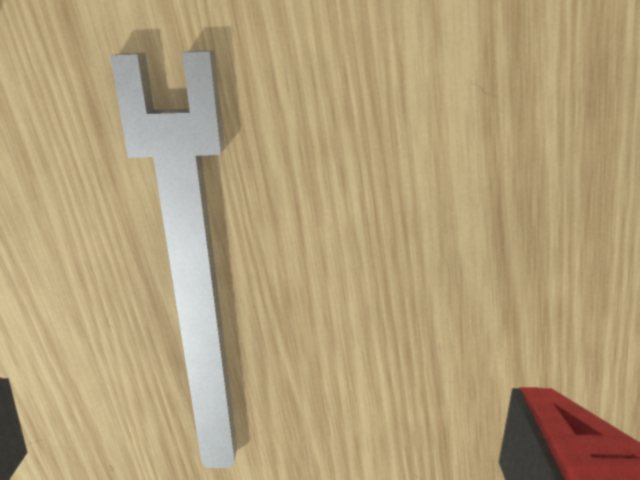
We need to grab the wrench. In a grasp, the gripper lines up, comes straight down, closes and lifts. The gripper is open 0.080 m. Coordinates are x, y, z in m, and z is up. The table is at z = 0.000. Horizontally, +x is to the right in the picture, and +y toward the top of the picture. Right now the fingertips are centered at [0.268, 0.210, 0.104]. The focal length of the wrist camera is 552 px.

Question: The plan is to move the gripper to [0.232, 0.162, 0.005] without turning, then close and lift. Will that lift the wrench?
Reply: Yes
